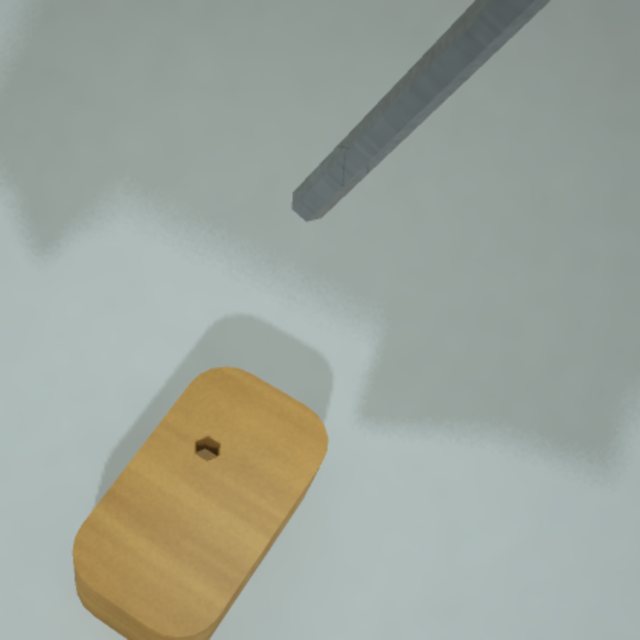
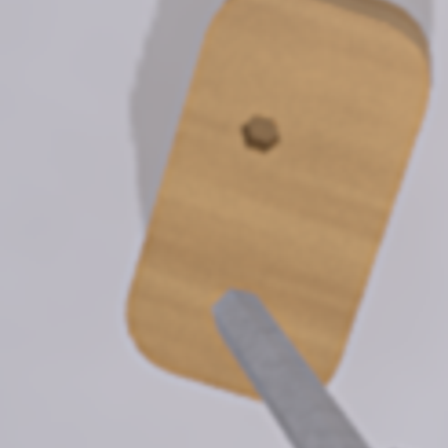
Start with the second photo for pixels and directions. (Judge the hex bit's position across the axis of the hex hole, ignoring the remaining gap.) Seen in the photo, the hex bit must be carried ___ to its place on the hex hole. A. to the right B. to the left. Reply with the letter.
B
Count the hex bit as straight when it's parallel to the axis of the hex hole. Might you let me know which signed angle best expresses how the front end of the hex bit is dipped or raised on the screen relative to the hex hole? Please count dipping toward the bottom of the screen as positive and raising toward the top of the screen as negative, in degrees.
-2.1°
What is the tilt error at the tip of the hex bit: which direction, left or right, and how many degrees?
Left, 20.3°
